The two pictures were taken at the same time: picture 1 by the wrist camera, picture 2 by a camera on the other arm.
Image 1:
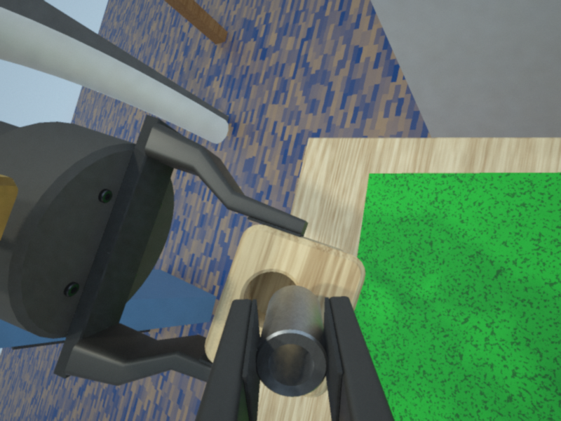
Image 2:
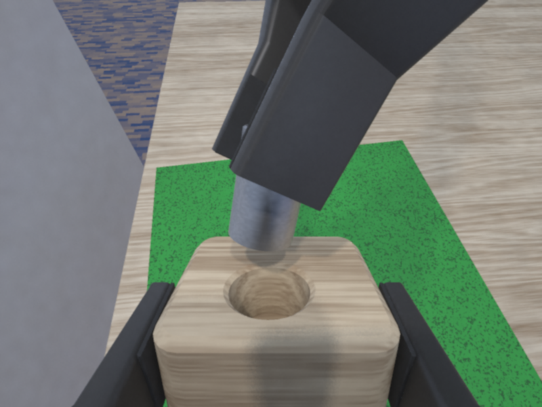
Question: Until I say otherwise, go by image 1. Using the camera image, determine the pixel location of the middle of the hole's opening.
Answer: (271, 301)
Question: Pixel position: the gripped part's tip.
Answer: (294, 310)
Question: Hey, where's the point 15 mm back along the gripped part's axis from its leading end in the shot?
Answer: (292, 338)
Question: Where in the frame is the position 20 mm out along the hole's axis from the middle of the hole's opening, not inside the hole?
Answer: (266, 320)
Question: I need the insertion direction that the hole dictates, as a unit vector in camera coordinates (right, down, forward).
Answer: [0.01, 0.04, 1.00]
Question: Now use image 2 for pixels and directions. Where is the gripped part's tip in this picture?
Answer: (260, 234)
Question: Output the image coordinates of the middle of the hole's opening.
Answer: (269, 286)
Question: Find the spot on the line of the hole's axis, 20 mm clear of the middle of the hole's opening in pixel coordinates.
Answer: (268, 209)
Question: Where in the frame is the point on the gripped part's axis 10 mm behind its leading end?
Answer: (267, 197)
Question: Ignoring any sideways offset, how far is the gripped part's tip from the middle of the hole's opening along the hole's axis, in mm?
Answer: 10 mm
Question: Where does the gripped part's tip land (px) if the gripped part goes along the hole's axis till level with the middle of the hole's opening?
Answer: (261, 269)
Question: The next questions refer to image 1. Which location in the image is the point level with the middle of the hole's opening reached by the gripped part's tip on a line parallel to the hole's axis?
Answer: (293, 302)
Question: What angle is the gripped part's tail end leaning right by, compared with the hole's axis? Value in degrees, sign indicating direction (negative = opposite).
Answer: -2
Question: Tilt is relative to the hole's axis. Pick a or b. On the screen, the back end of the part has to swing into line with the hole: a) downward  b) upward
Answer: b
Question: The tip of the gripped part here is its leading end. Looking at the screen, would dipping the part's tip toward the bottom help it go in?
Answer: Yes
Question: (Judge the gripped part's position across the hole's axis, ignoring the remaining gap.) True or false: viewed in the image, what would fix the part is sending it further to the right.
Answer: False
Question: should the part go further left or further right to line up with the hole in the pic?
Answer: further left
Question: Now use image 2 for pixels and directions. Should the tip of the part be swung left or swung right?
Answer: It should be swung right.
